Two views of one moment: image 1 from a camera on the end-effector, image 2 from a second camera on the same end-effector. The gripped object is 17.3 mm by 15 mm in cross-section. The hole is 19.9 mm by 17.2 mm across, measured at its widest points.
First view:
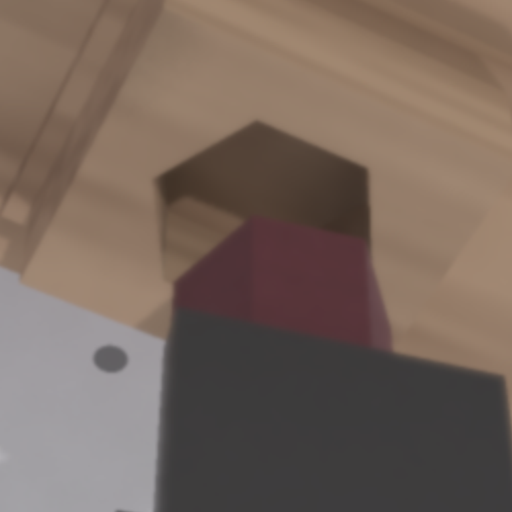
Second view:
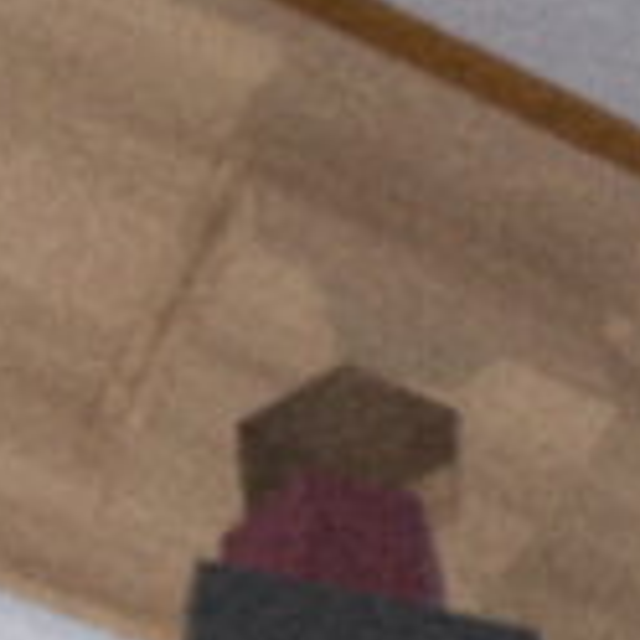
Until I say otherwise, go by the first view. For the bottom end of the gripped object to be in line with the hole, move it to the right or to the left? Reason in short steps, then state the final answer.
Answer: Tip at (283, 305), hole at (264, 225)
Gap along the axis ≈ 11.3 mm
Pushed straight in, it lands at (282, 222)
Its miss has a component of 18.3 px to the right
Scale that way ≈ 12.38 px/mm
Offset = 18.3 / 12.38 = 1.5 mm
Answer: left
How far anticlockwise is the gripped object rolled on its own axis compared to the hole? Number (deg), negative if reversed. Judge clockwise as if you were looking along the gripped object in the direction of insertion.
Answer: 12
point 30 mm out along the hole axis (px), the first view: (263, 468)
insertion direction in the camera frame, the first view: [0.00, -0.64, 0.77]
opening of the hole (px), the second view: (350, 471)
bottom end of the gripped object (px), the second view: (334, 562)
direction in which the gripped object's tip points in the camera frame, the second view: [0.00, -0.64, 0.77]
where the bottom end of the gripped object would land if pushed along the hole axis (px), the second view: (331, 475)
